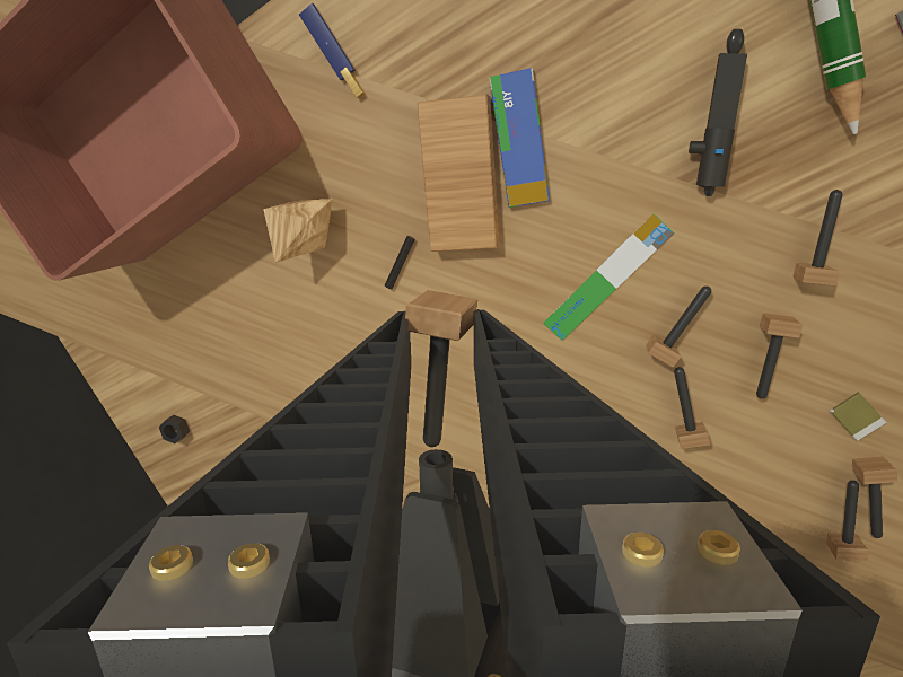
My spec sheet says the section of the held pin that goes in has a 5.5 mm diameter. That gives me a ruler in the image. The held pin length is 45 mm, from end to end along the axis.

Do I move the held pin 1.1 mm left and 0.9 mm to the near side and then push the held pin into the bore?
No. That move goes the wrong way. Tilt the held pin's tail end 6 degrees left, pivoting on its tip. Shift the held pin 1.1 mm right and 0.9 mm to the near side. Then slide it straight in.

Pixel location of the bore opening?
(435, 458)

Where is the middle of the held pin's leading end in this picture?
(431, 445)

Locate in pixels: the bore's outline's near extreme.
(435, 464)

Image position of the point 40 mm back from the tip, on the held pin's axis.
(441, 318)

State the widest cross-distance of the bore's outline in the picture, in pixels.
21 px

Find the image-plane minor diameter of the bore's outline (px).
12 px

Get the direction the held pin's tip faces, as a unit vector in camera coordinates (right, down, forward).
[-0.08, 0.93, 0.36]

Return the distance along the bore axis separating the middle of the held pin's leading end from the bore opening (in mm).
4.0 mm

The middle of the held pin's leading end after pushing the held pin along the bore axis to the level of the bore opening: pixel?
(431, 457)

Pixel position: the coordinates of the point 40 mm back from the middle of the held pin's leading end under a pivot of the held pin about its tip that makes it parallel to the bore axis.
(427, 319)
